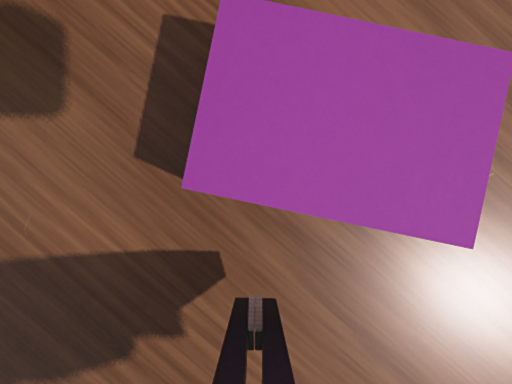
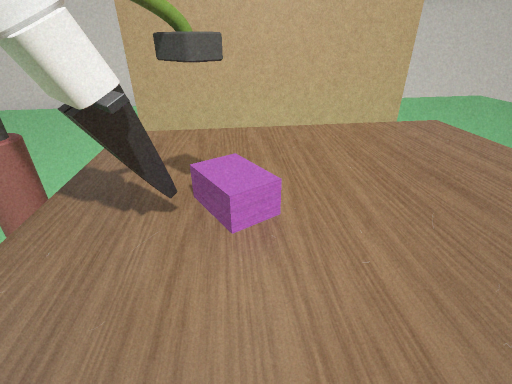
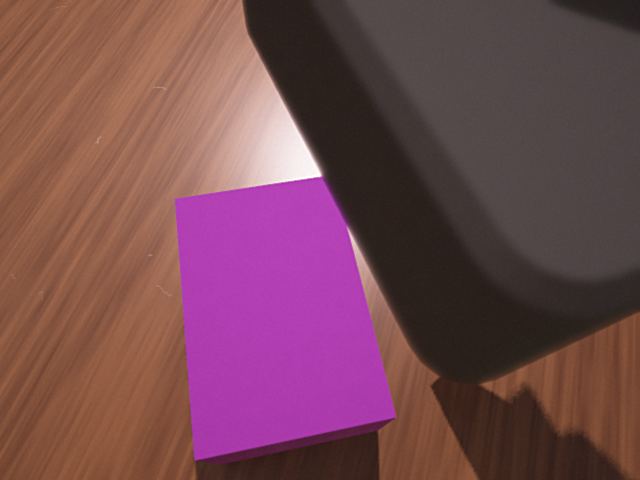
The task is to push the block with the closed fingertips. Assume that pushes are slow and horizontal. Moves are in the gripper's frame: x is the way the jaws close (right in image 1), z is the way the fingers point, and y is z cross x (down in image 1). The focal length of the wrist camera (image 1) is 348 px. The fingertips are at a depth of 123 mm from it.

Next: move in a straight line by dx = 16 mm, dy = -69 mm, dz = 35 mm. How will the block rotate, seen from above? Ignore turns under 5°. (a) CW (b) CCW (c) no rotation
a

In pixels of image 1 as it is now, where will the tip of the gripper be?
(306, 88)

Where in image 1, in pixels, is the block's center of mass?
(332, 132)

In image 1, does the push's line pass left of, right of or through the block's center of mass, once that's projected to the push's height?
Left of it

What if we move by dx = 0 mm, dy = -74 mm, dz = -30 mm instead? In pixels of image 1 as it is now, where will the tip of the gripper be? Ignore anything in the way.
(259, 125)
